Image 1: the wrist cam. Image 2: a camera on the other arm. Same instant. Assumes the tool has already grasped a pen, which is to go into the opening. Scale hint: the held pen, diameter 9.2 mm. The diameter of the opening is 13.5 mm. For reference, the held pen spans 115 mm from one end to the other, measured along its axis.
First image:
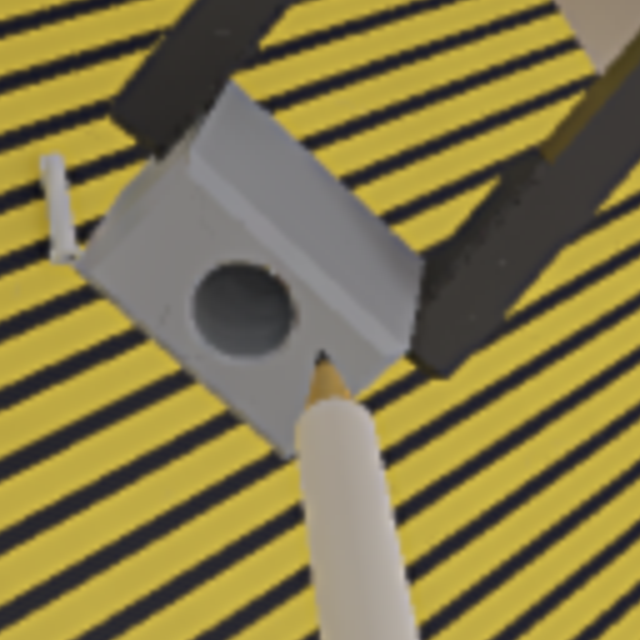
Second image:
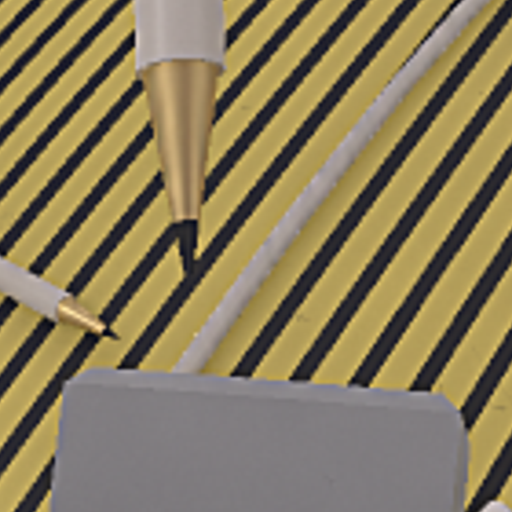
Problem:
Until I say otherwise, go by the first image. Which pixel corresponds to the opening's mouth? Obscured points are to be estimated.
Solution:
[241, 313]
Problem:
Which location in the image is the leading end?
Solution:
[321, 354]
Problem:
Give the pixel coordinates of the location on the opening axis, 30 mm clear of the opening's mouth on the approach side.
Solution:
[201, 415]
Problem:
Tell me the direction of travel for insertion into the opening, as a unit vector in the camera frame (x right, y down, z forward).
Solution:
[0.07, -0.41, 0.91]
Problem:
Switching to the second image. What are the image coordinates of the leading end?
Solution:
[188, 274]
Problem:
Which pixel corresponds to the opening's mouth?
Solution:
[276, 394]
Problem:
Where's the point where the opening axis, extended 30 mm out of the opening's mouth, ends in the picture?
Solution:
[309, 118]
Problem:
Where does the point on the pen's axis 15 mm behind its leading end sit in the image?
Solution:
[182, 128]
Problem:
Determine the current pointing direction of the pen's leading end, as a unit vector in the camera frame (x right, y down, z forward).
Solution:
[0.07, 1.00, 0.05]
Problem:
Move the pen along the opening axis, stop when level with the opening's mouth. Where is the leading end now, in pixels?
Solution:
[176, 375]
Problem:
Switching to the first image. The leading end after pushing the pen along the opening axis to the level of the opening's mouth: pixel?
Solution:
[331, 321]
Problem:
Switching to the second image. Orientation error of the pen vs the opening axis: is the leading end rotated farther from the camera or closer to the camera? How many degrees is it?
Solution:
4 degrees farther
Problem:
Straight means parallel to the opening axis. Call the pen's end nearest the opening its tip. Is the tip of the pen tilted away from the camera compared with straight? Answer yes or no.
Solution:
yes
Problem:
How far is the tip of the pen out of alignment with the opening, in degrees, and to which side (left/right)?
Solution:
10 degrees, right
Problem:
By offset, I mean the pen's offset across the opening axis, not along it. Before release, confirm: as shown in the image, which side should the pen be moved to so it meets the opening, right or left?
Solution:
Right
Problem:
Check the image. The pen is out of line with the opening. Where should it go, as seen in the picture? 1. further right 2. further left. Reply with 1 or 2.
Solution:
1
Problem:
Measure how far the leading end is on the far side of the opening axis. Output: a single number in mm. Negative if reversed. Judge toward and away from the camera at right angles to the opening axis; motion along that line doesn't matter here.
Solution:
-5
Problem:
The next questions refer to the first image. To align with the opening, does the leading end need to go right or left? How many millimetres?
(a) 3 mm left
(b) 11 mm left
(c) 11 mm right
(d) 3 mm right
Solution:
b
